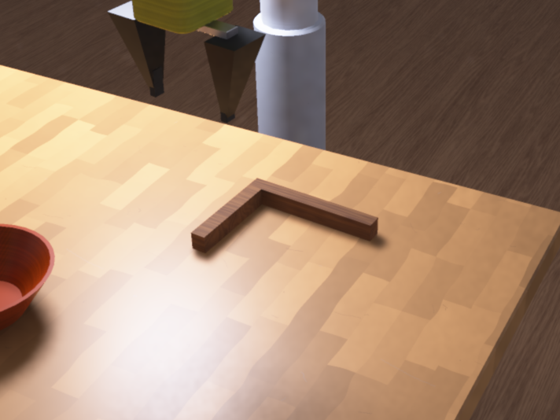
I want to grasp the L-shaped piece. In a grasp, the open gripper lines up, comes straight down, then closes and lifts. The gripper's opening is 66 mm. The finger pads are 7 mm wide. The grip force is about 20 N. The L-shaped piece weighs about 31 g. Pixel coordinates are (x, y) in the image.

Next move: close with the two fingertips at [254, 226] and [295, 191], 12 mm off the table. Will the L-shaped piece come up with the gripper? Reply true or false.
true
